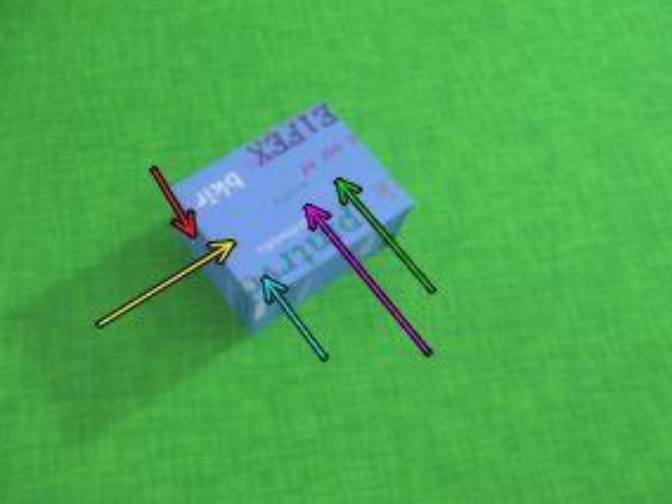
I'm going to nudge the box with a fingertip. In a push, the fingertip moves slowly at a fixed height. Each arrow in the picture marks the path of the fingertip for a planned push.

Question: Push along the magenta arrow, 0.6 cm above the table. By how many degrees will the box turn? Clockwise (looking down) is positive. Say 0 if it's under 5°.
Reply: -25
